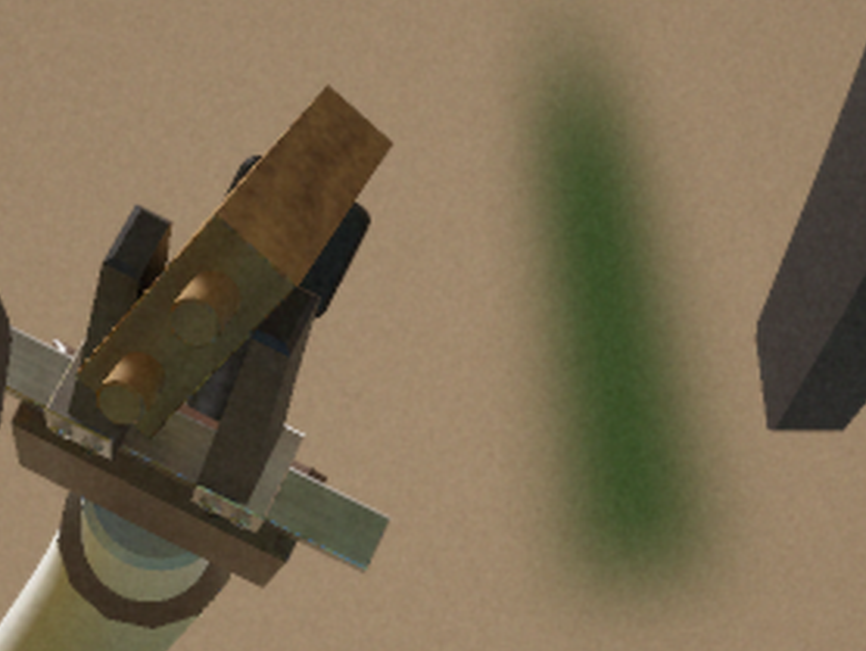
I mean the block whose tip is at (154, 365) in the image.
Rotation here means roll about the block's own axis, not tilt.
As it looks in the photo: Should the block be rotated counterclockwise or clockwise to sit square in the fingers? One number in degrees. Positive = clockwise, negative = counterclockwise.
-16
